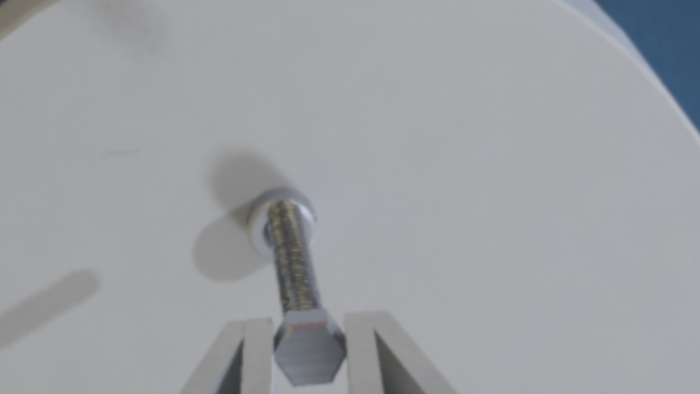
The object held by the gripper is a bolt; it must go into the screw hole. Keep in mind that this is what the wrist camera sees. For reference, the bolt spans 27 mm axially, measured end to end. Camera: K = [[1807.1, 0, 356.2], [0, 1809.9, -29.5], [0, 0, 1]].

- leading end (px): (284, 213)
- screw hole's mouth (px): (281, 233)
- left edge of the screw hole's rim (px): (262, 234)
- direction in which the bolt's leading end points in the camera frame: [-0.11, -0.23, 0.97]
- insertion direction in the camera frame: [-0.05, -0.22, 0.97]
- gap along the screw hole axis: 7.7 mm
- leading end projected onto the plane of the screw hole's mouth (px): (283, 182)

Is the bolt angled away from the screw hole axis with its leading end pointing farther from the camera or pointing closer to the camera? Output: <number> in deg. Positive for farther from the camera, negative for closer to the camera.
-1

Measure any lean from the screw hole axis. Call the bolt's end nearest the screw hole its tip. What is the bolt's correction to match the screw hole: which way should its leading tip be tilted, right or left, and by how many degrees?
Right, 3 degrees

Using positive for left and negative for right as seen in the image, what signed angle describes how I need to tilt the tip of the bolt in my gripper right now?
-3°

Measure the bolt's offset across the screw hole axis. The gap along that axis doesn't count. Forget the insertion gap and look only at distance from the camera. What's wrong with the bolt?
Too close to the camera.

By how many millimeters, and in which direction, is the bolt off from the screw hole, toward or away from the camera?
4.7 mm toward the camera
